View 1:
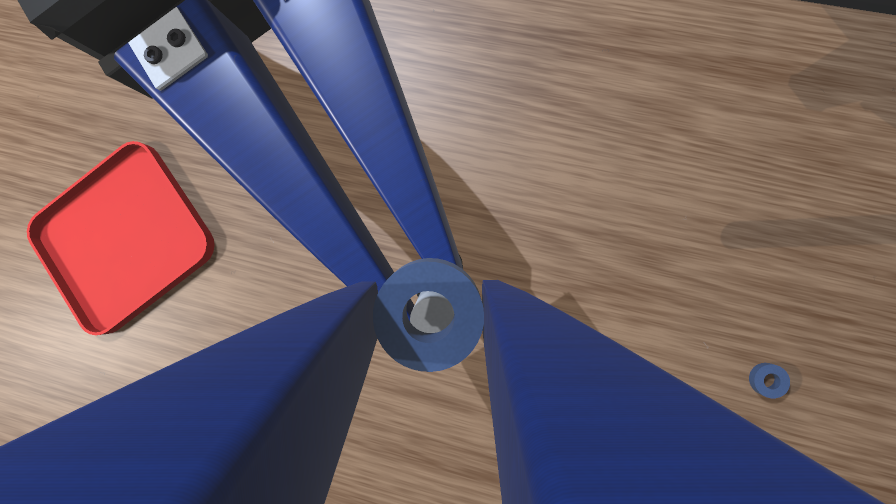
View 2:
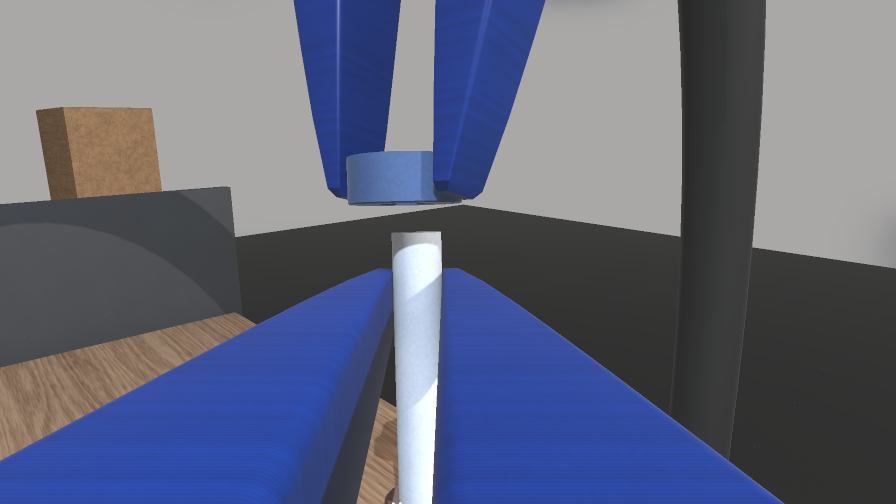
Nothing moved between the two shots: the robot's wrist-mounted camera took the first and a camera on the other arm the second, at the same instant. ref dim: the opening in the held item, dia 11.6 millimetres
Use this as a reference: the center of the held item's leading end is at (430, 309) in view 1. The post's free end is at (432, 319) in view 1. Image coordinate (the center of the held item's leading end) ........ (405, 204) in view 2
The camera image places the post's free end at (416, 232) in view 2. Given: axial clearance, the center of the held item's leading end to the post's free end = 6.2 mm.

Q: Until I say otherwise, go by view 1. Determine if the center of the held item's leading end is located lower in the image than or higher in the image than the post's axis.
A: Higher
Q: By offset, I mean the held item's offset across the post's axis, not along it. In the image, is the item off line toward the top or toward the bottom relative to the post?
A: Toward the top
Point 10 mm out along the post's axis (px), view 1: (430, 328)
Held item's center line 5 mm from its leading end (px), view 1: (429, 313)
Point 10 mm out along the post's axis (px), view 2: (415, 187)
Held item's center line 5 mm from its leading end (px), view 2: (404, 181)
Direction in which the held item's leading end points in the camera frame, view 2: [0.02, 1.00, 0.06]
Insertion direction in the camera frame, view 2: [0.02, 1.00, 0.06]
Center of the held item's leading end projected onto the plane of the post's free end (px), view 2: (406, 232)
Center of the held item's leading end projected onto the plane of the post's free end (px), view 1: (431, 304)
